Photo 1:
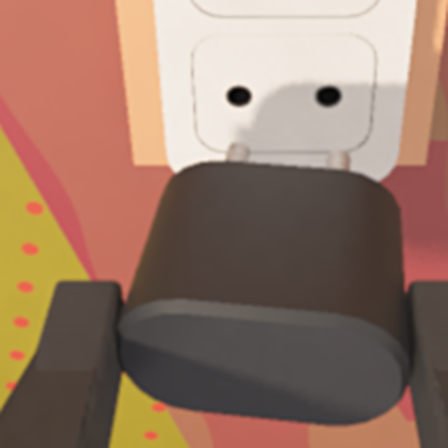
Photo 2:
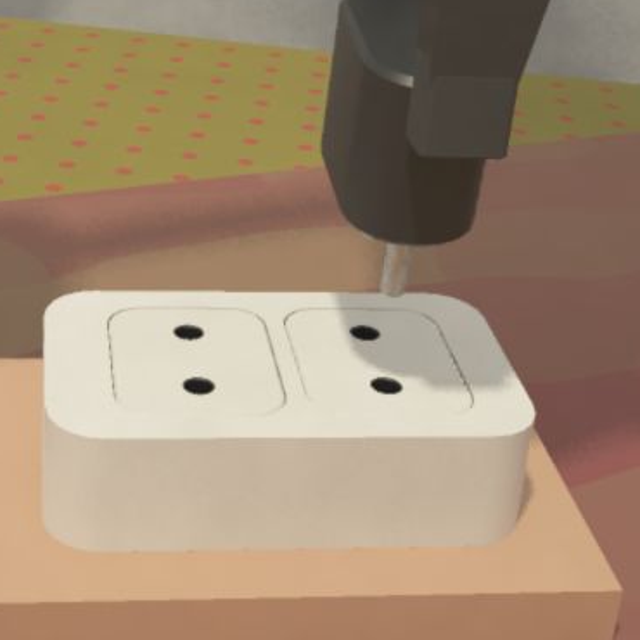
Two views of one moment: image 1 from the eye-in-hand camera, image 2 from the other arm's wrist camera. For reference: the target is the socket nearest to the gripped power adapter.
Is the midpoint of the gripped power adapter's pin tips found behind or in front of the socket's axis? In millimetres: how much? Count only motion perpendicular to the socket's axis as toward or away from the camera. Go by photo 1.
In front, 1.0 mm

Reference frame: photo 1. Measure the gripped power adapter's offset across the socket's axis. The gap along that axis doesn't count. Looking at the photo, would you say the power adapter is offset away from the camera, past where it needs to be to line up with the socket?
No

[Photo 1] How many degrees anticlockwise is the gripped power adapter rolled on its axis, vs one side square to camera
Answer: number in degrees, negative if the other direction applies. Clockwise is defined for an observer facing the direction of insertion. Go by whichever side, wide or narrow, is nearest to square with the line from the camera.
5

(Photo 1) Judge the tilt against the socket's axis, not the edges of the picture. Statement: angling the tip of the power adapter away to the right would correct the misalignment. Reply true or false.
false

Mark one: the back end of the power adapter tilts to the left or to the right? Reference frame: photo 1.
left

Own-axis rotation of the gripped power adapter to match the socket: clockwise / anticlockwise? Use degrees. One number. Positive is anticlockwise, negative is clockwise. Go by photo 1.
0
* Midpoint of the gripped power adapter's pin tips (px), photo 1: (288, 153)
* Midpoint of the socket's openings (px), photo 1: (283, 96)
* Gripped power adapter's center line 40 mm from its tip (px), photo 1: (264, 328)
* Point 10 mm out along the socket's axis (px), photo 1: (284, 124)
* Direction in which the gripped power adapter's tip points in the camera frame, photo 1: [0.11, -0.51, 0.85]
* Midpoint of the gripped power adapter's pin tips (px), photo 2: (381, 262)
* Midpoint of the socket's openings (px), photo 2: (375, 358)
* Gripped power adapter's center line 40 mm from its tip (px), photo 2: (413, 66)
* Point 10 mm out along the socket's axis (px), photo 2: (381, 312)
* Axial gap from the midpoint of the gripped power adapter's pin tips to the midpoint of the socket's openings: 20.2 mm
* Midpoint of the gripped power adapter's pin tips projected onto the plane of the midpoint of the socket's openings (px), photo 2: (369, 357)
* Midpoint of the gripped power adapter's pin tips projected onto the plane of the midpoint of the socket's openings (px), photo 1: (286, 92)

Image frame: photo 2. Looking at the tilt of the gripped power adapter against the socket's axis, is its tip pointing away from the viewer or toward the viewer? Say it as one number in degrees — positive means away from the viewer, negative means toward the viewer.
6

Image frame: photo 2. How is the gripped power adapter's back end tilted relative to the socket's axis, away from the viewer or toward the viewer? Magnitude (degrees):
Toward, 6 degrees

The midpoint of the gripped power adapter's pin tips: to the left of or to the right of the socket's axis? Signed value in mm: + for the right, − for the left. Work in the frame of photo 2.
-1.1

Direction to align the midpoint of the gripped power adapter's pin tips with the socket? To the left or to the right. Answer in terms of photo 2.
Right
